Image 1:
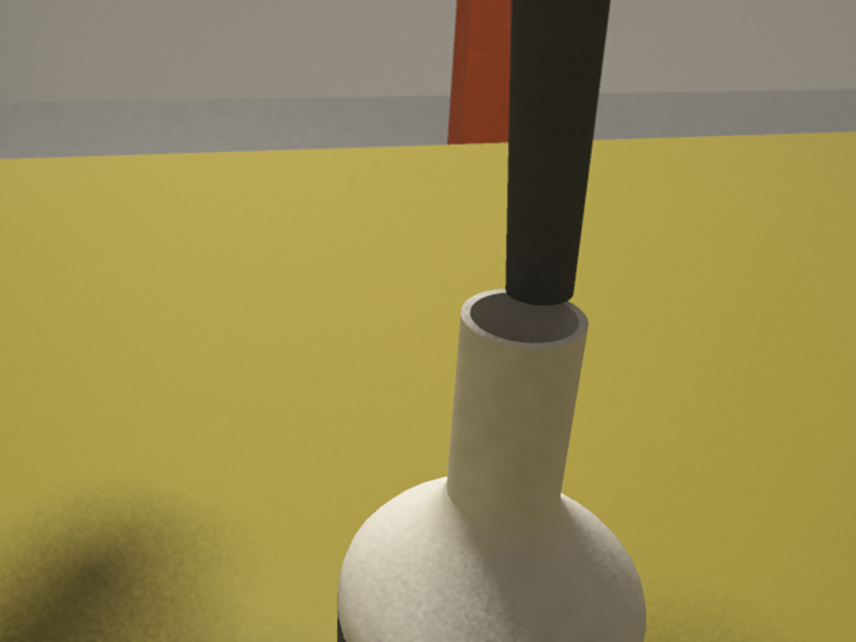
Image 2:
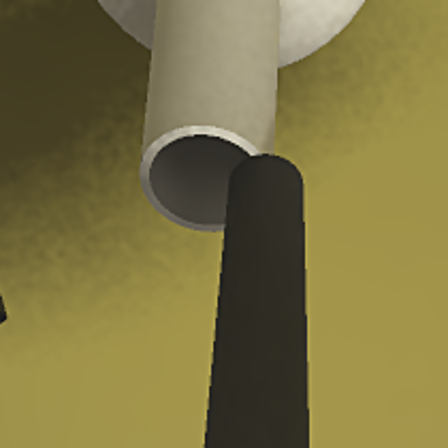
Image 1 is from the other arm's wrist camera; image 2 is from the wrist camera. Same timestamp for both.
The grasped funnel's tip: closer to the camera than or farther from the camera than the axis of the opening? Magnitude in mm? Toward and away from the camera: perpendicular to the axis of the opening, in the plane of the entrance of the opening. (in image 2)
closer, 0.8 mm

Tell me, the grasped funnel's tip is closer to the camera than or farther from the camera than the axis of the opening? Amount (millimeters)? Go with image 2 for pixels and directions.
closer, 0.8 mm

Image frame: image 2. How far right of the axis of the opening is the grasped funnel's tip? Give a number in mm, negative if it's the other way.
9.4

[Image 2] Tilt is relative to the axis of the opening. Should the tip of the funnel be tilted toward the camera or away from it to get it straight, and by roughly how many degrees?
Toward the camera, 3°

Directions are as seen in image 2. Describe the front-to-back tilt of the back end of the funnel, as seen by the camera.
Leaning toward the camera
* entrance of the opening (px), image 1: (524, 316)
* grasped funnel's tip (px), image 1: (539, 291)
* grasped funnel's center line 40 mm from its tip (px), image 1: (557, 48)
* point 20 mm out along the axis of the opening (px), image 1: (538, 199)
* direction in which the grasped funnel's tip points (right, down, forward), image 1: [-0.01, 0.90, 0.44]
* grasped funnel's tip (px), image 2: (266, 186)
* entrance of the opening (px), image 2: (206, 182)
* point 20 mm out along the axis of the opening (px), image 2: (198, 290)
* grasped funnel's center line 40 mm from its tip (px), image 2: (258, 403)
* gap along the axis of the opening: 0.5 mm
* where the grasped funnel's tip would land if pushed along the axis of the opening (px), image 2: (266, 184)
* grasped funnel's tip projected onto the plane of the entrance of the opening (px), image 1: (539, 293)

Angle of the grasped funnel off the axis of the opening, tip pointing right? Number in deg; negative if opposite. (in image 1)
3

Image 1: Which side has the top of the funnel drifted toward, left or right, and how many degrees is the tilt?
Left, 3°
